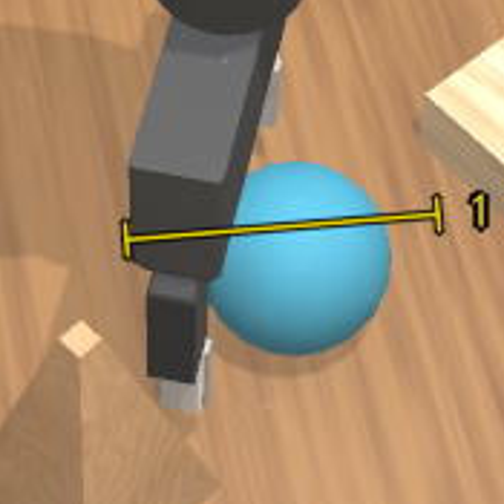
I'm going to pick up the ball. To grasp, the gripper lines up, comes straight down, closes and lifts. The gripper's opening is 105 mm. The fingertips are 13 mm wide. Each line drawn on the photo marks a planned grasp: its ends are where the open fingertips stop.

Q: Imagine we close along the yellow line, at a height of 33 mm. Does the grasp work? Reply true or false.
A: true
